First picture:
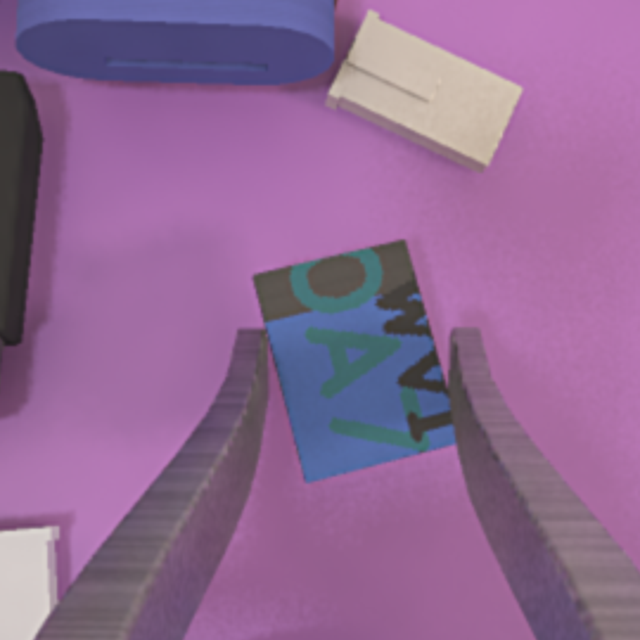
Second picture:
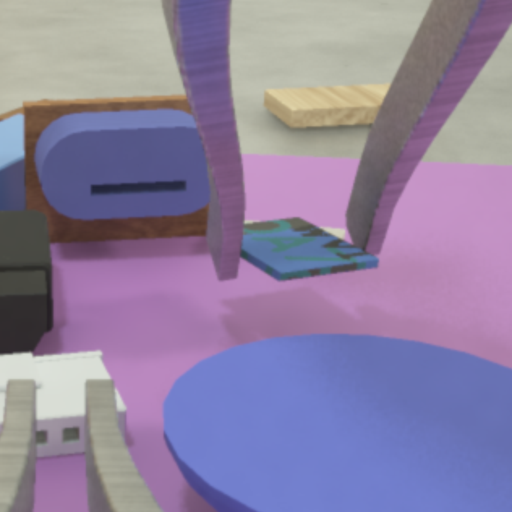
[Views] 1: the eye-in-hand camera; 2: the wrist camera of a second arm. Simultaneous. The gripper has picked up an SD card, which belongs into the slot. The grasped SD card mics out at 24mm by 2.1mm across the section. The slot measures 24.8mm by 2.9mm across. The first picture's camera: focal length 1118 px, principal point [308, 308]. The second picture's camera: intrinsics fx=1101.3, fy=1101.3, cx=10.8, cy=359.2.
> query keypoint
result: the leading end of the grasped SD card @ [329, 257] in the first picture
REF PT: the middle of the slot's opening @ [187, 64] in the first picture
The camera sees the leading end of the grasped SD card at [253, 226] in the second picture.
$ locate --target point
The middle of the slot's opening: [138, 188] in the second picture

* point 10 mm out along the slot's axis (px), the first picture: [185, 127]
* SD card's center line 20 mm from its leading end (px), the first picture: [363, 384]
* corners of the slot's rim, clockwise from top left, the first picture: [104, 58], [268, 63], [267, 71], [106, 65]
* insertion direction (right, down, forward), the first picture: [0.00, -0.99, 0.17]
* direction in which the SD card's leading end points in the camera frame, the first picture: [-0.25, -0.95, 0.16]
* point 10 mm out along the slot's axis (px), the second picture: [145, 200]
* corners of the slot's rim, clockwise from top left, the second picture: [90, 184], [186, 180], [186, 191], [90, 195]
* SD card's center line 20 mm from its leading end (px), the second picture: [299, 252]
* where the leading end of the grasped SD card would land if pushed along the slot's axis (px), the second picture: [222, 188]
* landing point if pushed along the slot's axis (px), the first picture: [328, 72]
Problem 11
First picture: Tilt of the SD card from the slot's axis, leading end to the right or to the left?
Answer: left
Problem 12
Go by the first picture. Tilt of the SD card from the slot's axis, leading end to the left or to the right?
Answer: left
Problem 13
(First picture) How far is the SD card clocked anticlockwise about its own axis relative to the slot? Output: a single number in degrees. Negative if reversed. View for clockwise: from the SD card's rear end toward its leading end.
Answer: -1
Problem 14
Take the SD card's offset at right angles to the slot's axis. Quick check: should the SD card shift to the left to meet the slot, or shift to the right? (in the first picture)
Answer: It should shift to the left.
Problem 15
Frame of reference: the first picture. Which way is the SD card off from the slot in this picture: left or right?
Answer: right
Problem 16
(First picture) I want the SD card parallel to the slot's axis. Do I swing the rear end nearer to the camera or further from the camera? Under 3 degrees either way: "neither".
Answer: neither
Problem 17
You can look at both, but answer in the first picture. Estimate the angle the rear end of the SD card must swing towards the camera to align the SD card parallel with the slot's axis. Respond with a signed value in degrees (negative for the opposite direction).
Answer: -1
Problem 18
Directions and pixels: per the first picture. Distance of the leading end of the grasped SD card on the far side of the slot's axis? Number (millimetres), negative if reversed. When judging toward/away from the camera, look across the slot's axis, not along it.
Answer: +1.9
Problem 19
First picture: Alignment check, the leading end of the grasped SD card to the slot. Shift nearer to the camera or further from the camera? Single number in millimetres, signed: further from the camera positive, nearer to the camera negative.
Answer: -1.9
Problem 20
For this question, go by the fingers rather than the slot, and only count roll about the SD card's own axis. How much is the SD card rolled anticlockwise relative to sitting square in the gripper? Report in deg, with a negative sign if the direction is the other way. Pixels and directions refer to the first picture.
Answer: -8
